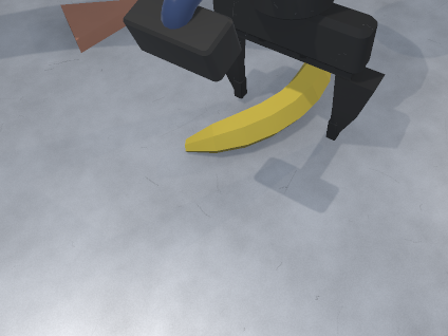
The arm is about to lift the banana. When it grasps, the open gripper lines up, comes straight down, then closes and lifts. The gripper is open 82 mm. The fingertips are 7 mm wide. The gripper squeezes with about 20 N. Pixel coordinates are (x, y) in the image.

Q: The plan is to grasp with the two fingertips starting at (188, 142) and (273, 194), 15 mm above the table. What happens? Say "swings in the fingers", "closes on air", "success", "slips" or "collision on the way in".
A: closes on air
